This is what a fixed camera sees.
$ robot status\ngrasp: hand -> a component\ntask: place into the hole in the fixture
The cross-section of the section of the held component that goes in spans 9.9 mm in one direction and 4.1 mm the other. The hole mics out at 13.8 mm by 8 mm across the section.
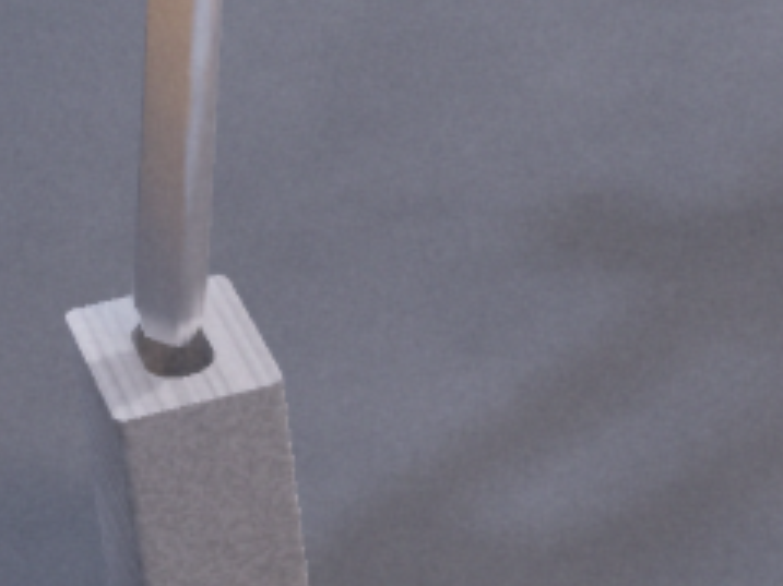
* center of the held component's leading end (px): x=167, y=339
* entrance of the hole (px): x=172, y=345
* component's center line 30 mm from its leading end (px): x=180, y=78
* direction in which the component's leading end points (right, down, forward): [-0.08, 0.96, 0.27]
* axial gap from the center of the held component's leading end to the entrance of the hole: 1.7 mm
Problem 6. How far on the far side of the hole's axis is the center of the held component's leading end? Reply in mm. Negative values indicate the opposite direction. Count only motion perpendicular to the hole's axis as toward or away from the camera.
-1.2
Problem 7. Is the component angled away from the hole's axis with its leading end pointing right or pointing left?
left
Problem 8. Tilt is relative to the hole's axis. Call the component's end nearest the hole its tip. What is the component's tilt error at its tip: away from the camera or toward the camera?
The tip is off by 14.3° toward the camera.
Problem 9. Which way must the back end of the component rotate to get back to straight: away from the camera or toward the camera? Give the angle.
Toward the camera, 14.3°
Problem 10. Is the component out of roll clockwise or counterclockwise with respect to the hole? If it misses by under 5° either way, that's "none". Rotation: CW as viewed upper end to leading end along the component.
counterclockwise
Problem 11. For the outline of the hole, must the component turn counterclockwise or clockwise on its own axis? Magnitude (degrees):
clockwise, 30.5°
